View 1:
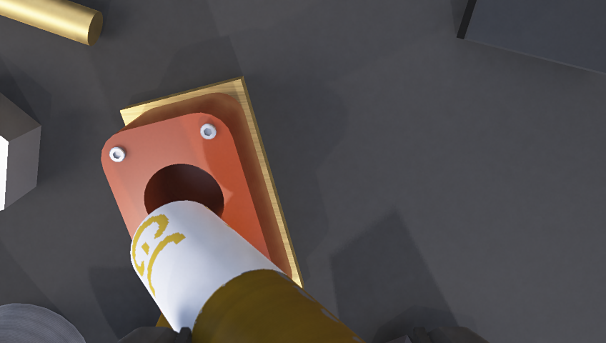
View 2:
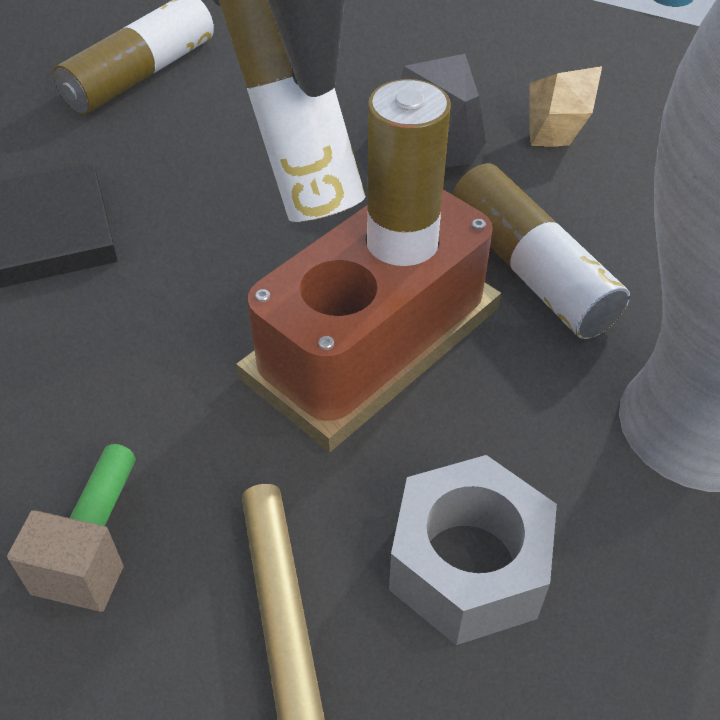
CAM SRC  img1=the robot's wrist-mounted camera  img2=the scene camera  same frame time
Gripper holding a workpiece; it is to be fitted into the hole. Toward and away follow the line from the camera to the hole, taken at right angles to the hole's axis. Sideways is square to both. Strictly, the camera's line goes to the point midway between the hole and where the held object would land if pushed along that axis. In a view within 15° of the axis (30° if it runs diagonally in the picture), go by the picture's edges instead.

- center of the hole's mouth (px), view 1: (184, 201)
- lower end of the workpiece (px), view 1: (177, 244)
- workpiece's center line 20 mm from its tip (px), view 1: (214, 285)
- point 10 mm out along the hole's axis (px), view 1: (175, 216)
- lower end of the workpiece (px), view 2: (327, 208)
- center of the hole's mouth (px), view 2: (338, 287)
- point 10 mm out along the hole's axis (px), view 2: (338, 261)
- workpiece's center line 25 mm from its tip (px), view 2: (298, 114)
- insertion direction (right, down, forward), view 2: [0.00, 0.64, 0.77]
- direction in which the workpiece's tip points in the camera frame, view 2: [0.28, 0.90, 0.35]
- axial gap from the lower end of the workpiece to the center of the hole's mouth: 25.9 mm
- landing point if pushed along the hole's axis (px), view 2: (329, 278)
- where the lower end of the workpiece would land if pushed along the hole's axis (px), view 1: (199, 200)

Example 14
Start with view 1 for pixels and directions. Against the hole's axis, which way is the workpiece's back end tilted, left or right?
right

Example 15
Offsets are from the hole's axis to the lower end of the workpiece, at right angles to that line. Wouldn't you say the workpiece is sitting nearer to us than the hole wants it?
Yes
